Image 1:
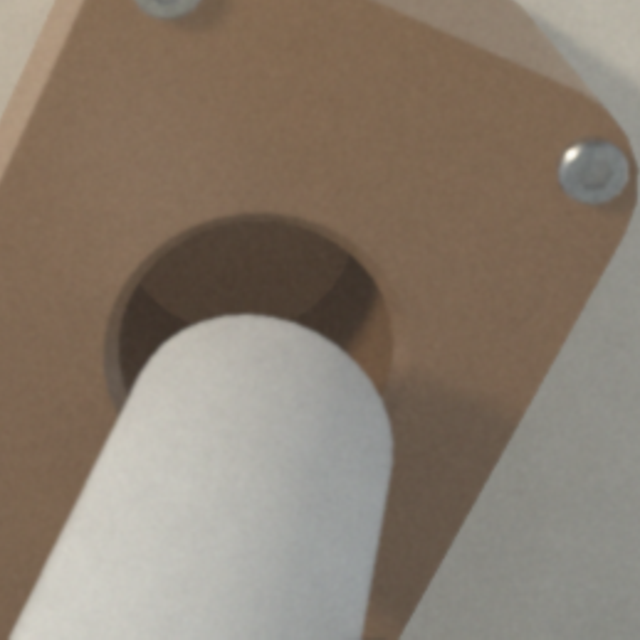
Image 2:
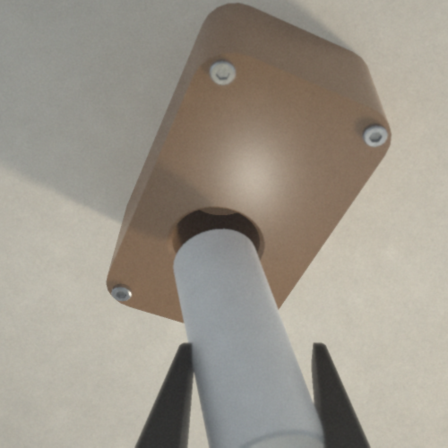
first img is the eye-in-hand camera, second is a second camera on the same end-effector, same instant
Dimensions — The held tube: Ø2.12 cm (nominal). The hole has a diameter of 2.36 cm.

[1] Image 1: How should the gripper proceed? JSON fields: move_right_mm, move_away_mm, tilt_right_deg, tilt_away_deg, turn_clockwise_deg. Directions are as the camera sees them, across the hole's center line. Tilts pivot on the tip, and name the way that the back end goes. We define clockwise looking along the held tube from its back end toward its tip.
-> {"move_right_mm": 0.7, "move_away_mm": -2.2, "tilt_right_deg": 14, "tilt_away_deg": 1, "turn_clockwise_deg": 0}
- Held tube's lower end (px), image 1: (258, 437)
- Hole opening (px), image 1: (256, 356)
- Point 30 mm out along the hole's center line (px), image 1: (287, 568)
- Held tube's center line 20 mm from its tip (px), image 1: (209, 588)
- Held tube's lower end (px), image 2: (215, 262)
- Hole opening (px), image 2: (215, 245)
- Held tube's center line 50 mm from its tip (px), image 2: (265, 438)
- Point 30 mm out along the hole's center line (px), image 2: (209, 332)
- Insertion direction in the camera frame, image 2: [0.00, -0.59, 0.81]
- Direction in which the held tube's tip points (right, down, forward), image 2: [-0.24, -0.56, 0.79]
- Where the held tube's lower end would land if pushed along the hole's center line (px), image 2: (217, 238)
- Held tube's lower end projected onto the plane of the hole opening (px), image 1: (251, 381)

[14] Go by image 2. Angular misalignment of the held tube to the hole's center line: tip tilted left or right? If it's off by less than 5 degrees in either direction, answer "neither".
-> Left

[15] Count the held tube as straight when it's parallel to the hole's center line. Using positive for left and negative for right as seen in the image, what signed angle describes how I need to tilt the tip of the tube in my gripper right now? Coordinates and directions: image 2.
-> -14°

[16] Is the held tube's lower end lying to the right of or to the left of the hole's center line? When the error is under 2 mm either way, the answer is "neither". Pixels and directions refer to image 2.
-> neither
